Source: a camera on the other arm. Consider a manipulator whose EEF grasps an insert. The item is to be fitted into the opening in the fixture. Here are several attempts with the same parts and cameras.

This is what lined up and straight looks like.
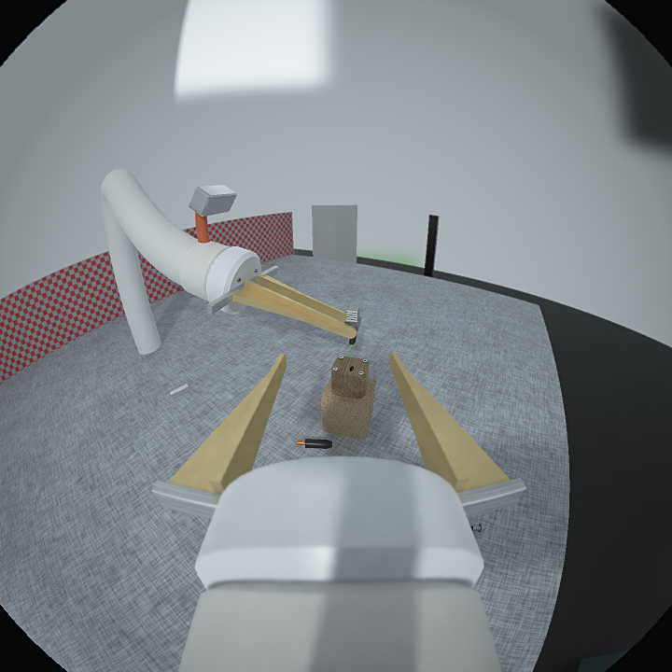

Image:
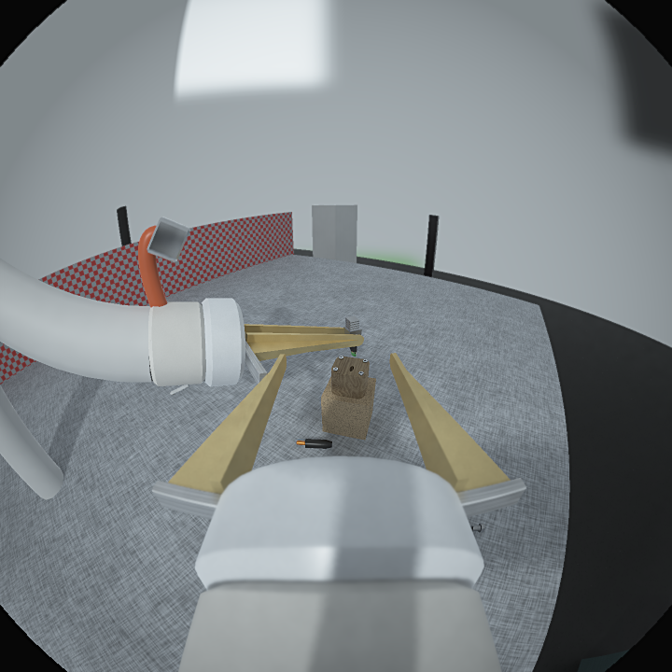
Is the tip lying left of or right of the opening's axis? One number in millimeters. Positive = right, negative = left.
1.6
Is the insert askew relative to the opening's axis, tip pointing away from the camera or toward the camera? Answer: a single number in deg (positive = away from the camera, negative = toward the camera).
-4
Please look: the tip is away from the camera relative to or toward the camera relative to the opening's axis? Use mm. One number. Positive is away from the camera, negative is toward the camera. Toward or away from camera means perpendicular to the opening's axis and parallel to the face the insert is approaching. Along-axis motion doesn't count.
11.6
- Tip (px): x=353, y=354
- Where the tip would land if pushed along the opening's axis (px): x=353, y=362
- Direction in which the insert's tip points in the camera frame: [0.06, 0.90, 0.42]

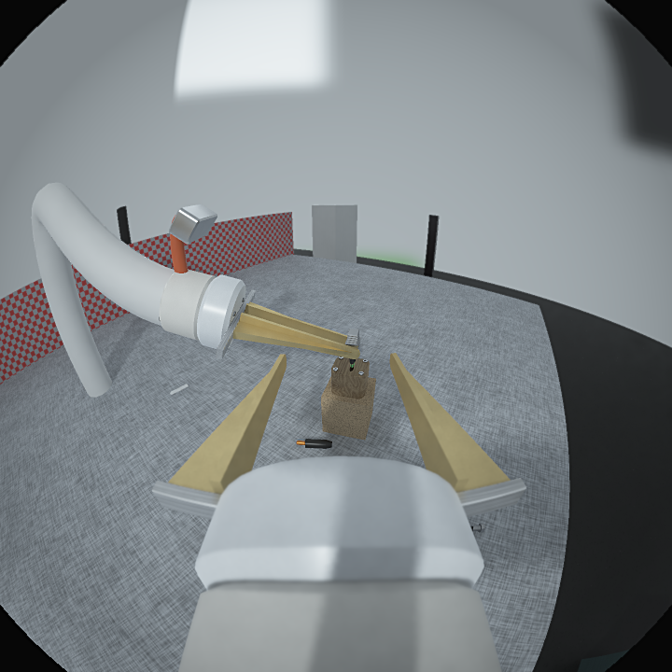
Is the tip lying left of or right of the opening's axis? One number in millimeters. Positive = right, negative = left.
0.9
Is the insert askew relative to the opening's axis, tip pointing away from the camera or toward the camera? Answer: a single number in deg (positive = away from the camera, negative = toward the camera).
4
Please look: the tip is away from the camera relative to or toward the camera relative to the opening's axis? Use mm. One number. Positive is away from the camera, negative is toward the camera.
3.9
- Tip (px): x=352, y=364
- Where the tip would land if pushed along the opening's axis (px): x=352, y=366
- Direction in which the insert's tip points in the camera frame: [0.02, 0.84, 0.54]

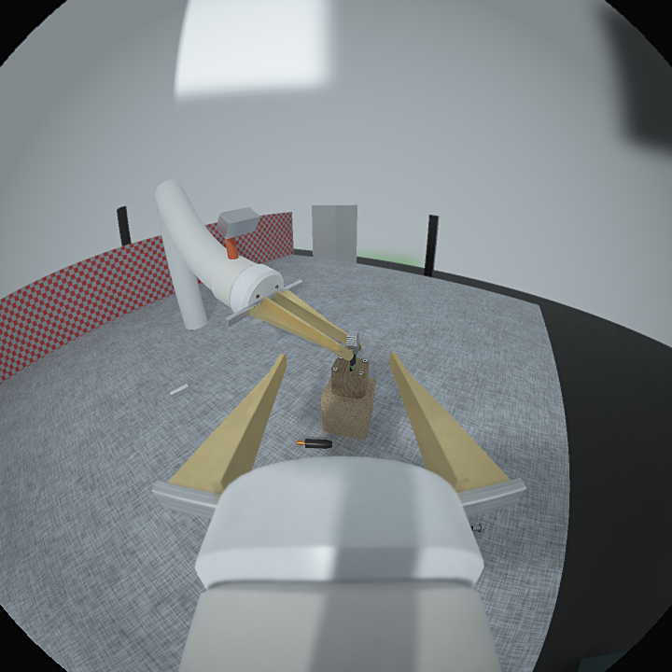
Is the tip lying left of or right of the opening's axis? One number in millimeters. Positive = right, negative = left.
1.5
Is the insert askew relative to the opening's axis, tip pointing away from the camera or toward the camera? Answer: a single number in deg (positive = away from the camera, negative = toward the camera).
1
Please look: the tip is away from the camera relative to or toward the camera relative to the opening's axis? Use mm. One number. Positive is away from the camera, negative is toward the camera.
2.6
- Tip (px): x=353, y=367
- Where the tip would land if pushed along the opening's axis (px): x=353, y=367
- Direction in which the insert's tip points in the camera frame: [0.04, 0.86, 0.51]

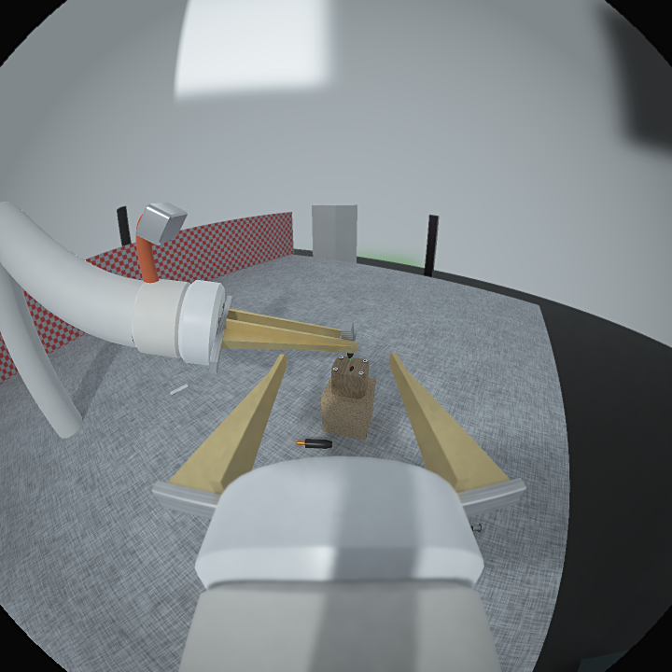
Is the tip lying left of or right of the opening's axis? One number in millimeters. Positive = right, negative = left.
-0.9
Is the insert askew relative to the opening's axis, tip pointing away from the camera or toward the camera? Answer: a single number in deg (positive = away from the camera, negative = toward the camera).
13
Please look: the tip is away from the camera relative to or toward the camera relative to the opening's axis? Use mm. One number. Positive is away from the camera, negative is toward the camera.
-4.0
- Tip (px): x=351, y=357
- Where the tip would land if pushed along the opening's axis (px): x=350, y=370
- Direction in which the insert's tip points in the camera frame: [0.14, 0.75, 0.65]

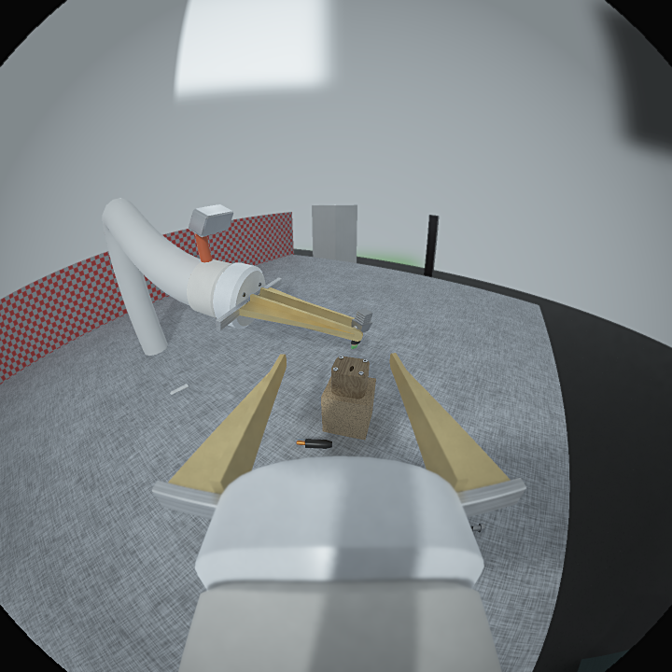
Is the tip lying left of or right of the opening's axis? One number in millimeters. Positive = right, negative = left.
1.8
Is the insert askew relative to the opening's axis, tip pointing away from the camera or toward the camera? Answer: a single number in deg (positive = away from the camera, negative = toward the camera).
2
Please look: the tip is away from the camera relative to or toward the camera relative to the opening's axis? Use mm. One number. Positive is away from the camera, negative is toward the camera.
2.5
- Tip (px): x=354, y=347
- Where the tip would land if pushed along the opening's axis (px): x=353, y=367
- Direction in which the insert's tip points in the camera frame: [-0.22, 0.82, 0.52]
